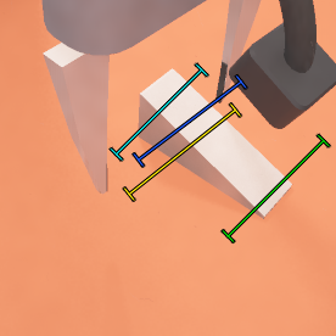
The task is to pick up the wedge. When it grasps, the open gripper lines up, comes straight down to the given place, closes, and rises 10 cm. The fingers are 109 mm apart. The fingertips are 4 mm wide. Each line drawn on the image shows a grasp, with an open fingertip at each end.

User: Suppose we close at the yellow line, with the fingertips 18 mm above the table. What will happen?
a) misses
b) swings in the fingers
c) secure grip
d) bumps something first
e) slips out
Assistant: c
